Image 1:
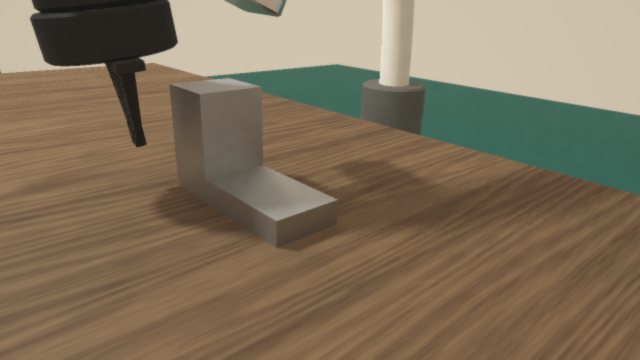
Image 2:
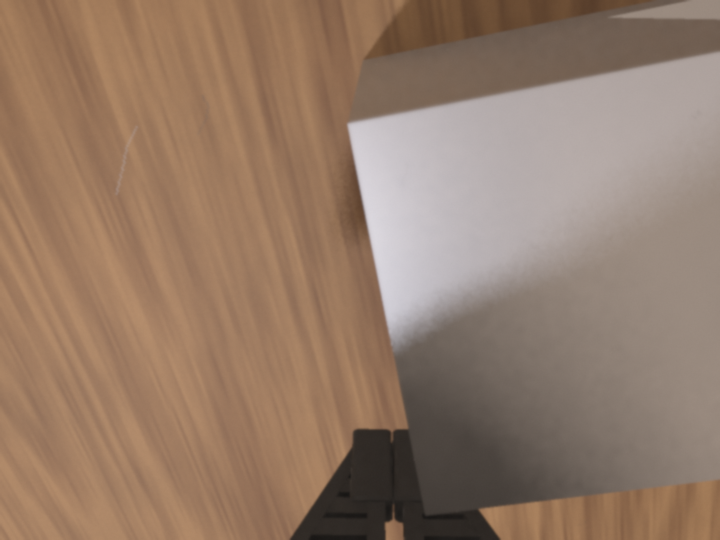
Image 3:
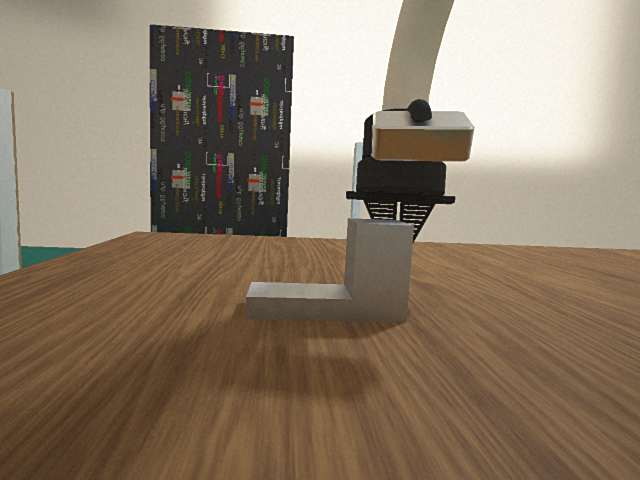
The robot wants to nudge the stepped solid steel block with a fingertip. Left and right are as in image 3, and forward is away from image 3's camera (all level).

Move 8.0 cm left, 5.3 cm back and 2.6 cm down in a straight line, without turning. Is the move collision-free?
No
